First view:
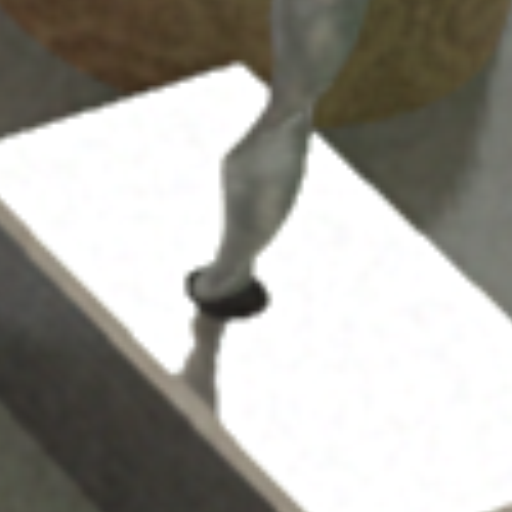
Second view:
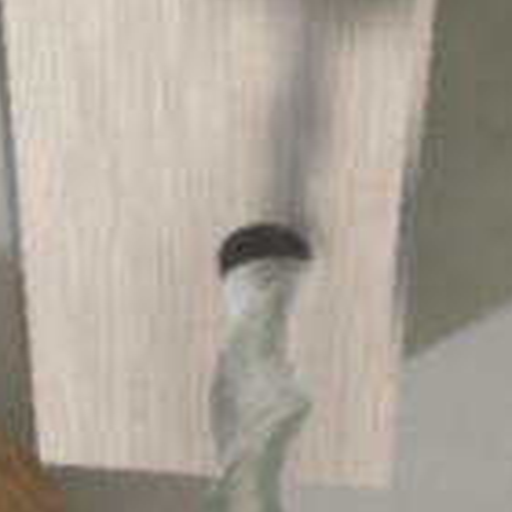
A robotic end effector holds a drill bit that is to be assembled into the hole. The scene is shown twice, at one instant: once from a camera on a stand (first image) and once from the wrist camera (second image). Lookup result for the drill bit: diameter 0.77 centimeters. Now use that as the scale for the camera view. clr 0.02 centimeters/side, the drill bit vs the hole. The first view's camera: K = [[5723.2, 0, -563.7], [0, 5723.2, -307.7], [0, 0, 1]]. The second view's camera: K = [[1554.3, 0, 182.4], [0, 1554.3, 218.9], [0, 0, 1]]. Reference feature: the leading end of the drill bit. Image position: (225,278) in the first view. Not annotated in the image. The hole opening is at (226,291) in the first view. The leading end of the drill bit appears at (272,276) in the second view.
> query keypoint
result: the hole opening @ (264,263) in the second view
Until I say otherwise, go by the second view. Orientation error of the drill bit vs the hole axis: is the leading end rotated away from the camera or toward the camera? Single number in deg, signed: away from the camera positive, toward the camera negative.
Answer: 7
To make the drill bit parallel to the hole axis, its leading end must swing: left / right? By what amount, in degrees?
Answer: right, 1 degree
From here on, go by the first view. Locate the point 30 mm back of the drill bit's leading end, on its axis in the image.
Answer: (308,36)
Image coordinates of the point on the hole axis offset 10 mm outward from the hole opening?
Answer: (248,204)
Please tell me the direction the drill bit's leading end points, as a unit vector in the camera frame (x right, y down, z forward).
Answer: [-0.14, 0.74, 0.66]
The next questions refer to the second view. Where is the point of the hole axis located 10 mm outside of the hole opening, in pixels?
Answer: (255,337)
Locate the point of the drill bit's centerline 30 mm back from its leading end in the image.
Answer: (254,501)
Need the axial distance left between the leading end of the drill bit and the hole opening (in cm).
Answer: 0.20 cm
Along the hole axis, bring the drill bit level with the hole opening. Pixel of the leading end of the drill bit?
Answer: (273,262)
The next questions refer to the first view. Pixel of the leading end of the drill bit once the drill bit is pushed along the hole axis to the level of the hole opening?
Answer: (221,295)
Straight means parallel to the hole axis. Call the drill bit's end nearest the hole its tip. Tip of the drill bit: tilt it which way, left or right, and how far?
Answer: 4° to the right
